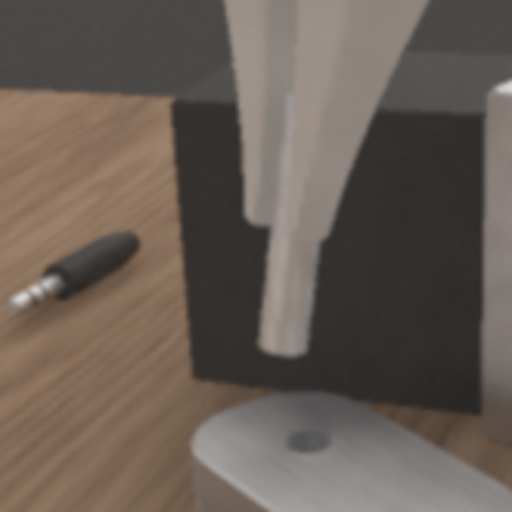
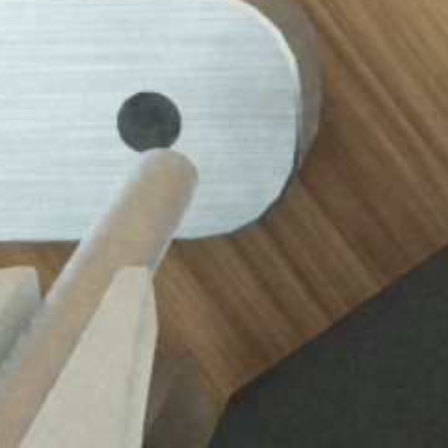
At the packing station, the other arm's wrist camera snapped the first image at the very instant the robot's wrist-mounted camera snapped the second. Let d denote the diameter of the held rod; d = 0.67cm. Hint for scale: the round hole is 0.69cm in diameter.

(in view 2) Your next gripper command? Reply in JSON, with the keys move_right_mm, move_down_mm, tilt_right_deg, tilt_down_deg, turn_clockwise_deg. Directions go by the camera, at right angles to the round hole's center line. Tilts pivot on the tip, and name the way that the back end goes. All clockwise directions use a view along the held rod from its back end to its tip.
{"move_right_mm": -6.0, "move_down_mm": -0.4, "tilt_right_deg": 1, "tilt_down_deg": -10, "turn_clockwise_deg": 0}

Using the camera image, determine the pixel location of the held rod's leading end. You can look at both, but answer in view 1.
(282, 346)

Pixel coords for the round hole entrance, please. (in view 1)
(308, 441)

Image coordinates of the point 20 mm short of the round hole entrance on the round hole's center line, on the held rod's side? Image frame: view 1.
(302, 308)

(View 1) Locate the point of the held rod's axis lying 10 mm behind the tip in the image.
(290, 277)

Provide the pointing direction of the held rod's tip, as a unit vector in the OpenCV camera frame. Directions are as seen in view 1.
[-0.09, 0.92, 0.38]

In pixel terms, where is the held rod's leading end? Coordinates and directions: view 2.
(163, 179)

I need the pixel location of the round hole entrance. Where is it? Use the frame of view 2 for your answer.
(149, 122)

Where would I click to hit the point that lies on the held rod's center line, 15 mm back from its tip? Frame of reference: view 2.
(95, 296)

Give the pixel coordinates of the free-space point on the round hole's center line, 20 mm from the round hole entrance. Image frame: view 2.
(61, 215)

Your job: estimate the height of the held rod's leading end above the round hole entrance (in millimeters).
12.2

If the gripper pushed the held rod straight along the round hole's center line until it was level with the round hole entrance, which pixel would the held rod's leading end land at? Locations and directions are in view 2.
(205, 126)

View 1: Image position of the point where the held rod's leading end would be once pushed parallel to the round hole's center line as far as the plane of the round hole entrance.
(286, 425)
